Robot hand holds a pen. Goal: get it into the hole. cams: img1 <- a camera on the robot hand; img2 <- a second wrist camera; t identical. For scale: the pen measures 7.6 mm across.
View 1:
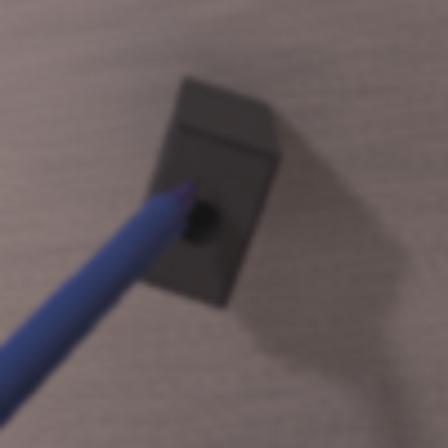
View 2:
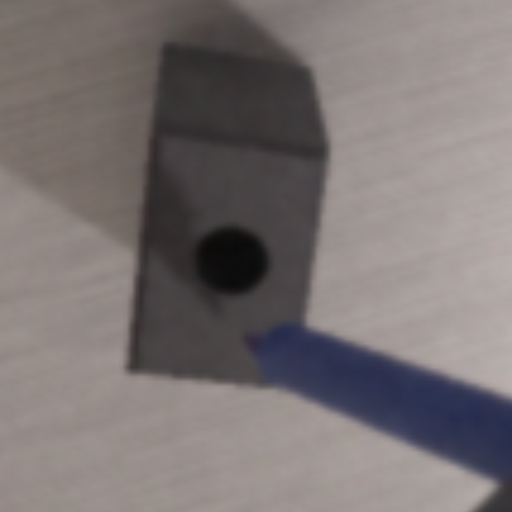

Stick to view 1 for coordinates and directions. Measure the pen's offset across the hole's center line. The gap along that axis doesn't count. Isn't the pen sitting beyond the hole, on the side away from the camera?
No
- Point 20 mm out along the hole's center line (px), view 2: (233, 317)
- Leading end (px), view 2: (244, 338)
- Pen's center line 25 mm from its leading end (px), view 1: (140, 241)
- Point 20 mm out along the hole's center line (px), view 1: (194, 259)
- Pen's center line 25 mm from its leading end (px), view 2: (322, 368)
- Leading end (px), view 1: (199, 180)
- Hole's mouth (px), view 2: (231, 260)

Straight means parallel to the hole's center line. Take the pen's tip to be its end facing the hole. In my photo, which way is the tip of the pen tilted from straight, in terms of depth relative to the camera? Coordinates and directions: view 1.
Toward the camera

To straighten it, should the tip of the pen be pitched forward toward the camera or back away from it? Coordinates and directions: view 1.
The tip should be pitched back away from the camera.
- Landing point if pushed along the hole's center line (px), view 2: (244, 329)
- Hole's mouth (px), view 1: (197, 222)
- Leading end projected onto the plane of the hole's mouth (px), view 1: (199, 175)

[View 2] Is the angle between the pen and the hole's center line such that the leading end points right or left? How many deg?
18 degrees left

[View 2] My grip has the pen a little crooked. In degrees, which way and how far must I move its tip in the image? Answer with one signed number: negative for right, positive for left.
-18°

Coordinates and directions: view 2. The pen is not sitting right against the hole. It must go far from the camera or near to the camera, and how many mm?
Near to the camera, by 8.6 mm.

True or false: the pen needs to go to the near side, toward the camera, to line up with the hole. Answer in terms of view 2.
True
